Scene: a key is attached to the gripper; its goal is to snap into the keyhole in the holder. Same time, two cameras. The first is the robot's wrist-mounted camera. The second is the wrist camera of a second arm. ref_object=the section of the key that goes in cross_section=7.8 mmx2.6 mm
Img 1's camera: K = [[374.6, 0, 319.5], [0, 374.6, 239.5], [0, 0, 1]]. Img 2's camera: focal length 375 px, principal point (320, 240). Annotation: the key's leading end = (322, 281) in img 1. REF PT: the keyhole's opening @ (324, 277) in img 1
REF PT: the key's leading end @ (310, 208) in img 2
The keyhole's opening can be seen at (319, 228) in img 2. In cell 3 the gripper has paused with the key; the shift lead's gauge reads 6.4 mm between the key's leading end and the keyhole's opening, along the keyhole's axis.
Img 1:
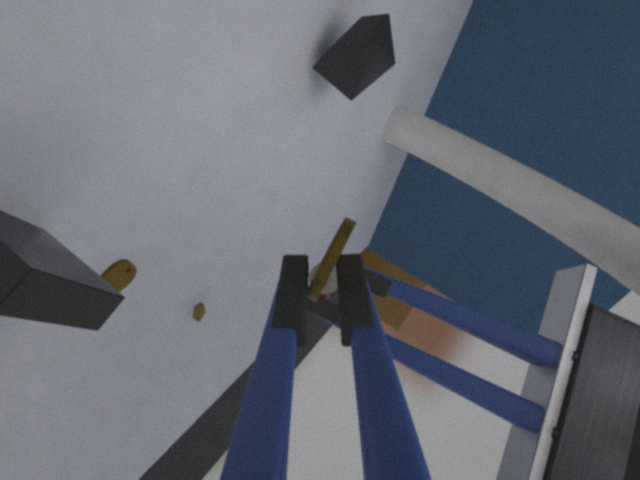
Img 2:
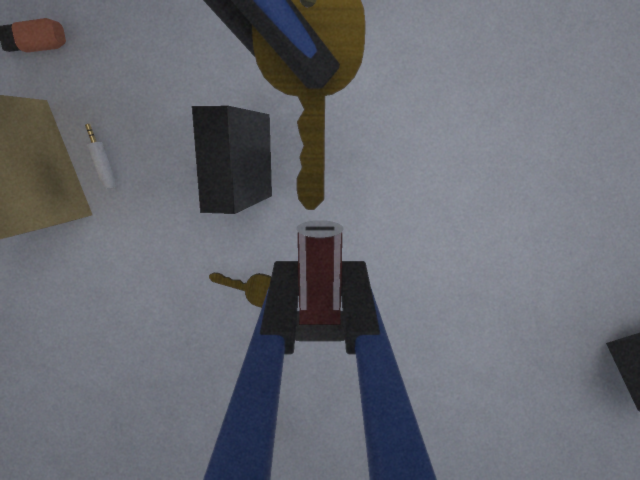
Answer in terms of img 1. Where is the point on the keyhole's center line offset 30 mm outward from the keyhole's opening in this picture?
(325, 262)
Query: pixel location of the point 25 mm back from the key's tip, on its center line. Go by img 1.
(326, 270)
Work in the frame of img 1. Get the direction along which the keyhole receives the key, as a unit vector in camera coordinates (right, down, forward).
[0.01, 0.28, 0.96]
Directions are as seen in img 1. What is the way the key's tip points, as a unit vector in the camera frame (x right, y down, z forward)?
[-0.05, 0.26, 0.97]
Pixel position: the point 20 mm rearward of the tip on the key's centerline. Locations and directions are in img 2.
(310, 136)
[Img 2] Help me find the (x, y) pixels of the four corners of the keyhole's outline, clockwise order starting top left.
(305, 226), (334, 226), (334, 230), (305, 230)
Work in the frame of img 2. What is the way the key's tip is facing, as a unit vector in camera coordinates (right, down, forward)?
[0.00, 0.90, 0.44]
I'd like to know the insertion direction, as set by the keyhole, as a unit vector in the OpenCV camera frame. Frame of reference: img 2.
[0.00, 0.92, 0.39]
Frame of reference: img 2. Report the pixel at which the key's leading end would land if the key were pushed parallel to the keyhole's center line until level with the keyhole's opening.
(310, 228)
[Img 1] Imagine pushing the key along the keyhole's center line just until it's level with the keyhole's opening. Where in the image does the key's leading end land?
(322, 283)
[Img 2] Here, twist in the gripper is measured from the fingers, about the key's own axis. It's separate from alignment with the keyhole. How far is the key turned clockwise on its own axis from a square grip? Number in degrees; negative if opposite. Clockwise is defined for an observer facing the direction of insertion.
28
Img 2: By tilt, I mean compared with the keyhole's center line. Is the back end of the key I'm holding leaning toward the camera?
Yes.
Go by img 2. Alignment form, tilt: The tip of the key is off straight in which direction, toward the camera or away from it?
The tip is off straight by 4° away from the camera.
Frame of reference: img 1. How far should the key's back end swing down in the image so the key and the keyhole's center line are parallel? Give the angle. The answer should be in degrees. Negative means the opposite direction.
-1
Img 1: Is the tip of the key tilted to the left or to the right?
The tip is tilted to the left.
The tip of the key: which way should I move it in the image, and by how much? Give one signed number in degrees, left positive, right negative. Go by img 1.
-3°
